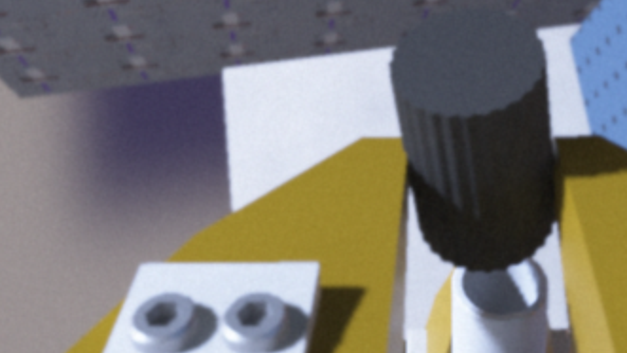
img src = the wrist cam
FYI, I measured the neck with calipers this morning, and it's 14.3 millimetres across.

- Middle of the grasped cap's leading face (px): x=486, y=211
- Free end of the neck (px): x=500, y=282
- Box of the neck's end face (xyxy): [452, 246, 548, 322]
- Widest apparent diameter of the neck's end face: 96 px
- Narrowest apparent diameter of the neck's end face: 76 px
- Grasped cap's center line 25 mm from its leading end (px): x=470, y=82
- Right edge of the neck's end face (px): x=548, y=284
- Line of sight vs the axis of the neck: 43.4 degrees
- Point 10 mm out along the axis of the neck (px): x=501, y=230
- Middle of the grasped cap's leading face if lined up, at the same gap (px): x=502, y=213
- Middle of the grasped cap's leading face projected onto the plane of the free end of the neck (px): x=485, y=280
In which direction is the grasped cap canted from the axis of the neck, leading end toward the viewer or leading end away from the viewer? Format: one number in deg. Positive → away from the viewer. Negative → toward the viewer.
+8.3
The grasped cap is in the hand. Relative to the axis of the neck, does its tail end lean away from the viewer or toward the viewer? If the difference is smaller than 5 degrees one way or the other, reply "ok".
Toward
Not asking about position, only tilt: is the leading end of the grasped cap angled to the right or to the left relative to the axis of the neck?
Right
